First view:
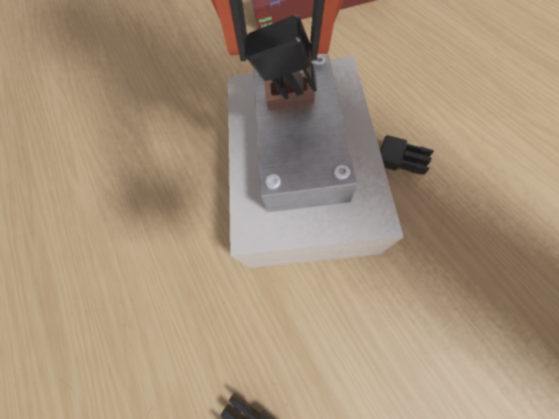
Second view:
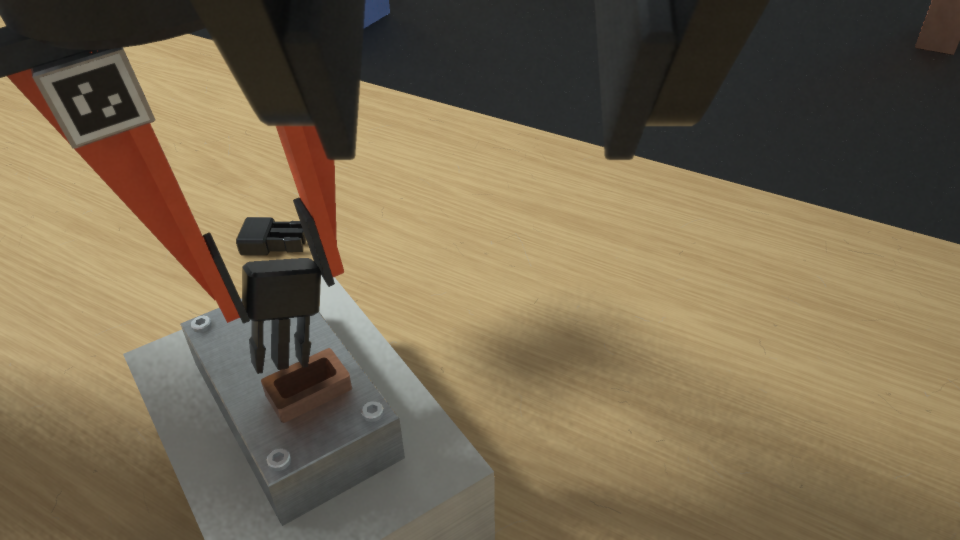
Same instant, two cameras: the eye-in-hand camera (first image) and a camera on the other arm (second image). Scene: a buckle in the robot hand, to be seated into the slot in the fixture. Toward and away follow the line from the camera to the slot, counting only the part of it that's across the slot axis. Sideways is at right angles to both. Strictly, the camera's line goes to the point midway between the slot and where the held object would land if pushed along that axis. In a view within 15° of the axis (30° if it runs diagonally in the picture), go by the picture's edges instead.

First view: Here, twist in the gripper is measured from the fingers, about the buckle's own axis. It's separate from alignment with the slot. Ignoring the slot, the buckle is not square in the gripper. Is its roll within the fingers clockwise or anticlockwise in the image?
Anticlockwise

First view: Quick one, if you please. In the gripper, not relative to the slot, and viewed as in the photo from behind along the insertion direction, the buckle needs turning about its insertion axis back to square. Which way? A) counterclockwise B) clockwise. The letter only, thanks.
B

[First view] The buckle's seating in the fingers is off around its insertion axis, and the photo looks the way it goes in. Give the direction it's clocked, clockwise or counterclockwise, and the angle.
counterclockwise, 3°

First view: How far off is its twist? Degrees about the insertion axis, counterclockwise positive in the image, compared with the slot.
-6

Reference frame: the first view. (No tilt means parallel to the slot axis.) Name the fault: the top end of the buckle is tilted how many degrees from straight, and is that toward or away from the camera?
14 degrees toward the camera

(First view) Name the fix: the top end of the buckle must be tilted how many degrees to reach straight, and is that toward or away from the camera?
14 degrees away from the camera

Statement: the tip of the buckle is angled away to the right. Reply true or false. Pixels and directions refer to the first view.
true

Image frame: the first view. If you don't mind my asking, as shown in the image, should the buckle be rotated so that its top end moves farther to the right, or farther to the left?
Its top end should move 17° farther to the right.

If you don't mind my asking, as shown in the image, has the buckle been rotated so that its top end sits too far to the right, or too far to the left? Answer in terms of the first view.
Its top end sits 17° too far to the left.

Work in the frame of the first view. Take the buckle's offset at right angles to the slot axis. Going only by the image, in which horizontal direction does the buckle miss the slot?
Rightward

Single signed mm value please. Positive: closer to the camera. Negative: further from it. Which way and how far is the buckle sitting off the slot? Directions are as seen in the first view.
5.4

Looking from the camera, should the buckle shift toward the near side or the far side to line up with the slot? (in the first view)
Far side

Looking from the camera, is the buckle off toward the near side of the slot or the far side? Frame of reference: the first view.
Near side
